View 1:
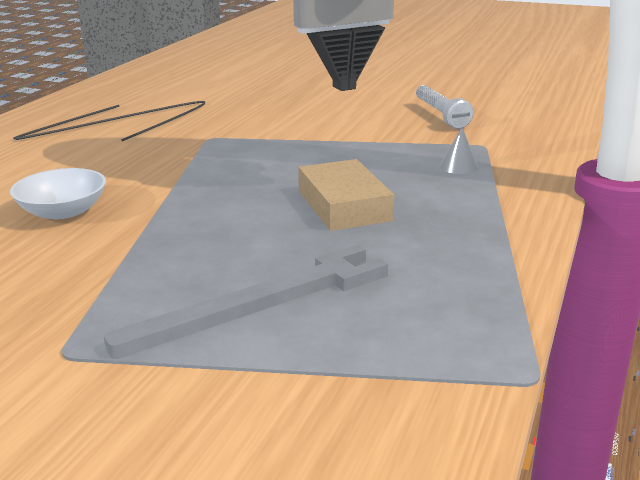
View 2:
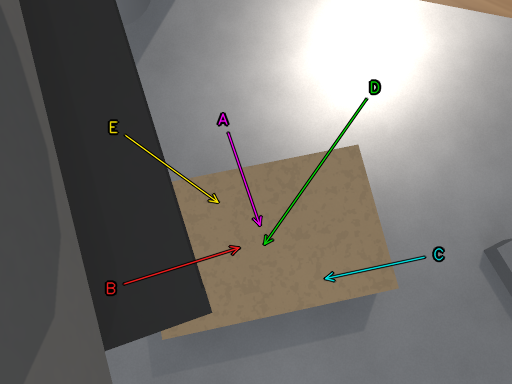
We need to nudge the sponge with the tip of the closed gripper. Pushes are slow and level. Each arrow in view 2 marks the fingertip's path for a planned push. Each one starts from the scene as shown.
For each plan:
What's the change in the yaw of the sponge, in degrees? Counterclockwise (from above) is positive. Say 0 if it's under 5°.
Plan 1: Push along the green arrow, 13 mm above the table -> -20
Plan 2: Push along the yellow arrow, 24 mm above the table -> 7
